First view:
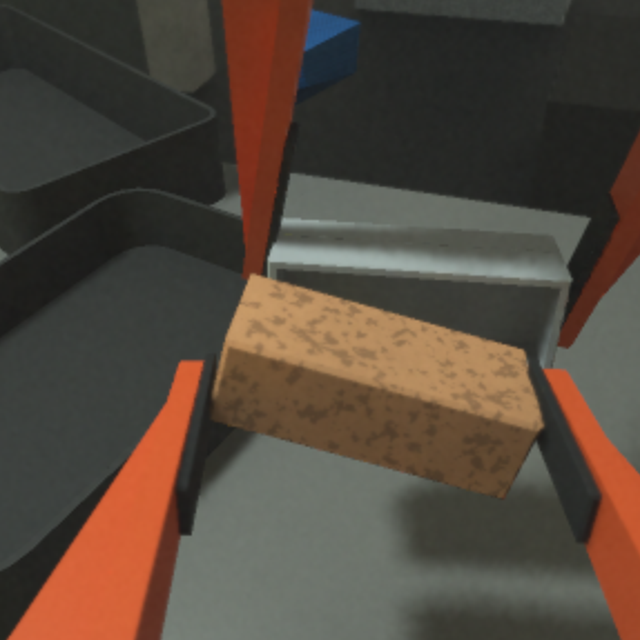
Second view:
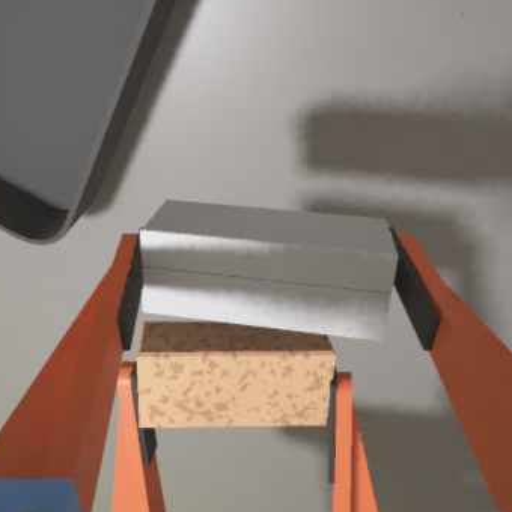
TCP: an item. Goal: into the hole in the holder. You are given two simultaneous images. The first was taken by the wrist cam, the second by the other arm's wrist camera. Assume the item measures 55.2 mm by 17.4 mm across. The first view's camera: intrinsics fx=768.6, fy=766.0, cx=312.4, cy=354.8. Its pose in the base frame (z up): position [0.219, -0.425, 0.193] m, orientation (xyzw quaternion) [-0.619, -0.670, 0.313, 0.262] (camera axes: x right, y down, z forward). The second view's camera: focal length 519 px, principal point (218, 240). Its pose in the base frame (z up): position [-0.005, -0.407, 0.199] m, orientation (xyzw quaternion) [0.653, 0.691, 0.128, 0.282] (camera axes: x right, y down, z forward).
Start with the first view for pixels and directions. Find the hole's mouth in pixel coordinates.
(412, 321)
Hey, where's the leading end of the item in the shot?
(375, 346)
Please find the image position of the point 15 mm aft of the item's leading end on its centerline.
(373, 387)
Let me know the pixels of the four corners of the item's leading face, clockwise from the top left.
(255, 276), (517, 350), (487, 411), (239, 342)
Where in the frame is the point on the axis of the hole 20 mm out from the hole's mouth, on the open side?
(413, 371)
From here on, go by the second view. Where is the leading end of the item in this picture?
(235, 335)
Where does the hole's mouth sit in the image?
(263, 303)
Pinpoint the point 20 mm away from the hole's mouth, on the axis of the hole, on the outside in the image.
(258, 362)
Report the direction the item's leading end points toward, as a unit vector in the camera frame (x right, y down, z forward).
[0.03, -0.92, -0.40]
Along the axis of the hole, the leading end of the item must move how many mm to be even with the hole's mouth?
11.6 mm
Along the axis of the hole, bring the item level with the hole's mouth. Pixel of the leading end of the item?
(236, 300)
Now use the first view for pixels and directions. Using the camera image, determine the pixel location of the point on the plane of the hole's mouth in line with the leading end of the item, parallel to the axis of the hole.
(377, 319)
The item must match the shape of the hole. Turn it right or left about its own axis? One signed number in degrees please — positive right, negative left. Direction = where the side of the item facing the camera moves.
-13.2
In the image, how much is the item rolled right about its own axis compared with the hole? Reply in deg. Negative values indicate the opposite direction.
13.2
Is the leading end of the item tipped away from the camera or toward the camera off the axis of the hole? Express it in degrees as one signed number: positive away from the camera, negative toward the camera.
0.0
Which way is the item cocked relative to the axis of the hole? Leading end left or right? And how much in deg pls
0.0°
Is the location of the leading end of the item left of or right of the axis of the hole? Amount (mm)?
7.4 mm left
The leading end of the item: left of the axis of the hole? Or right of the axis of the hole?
Left
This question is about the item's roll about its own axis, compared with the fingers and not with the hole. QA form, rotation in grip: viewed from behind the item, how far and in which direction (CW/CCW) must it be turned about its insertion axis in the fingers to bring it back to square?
13.2° CCW
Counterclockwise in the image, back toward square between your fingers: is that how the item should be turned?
Yes
